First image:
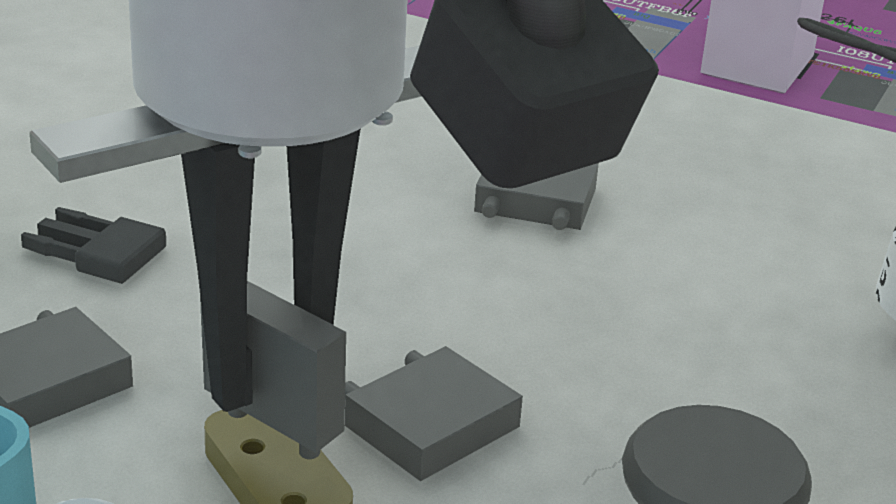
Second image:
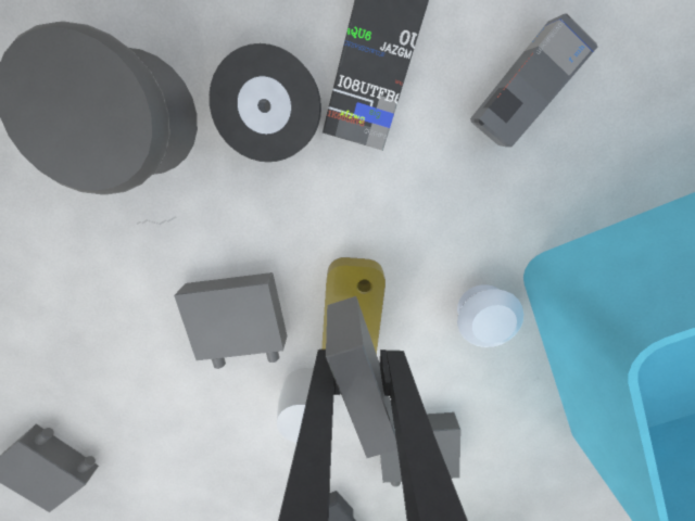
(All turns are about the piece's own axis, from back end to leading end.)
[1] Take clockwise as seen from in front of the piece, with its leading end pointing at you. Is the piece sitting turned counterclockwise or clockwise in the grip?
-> Clockwise
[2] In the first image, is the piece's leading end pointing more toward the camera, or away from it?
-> Away
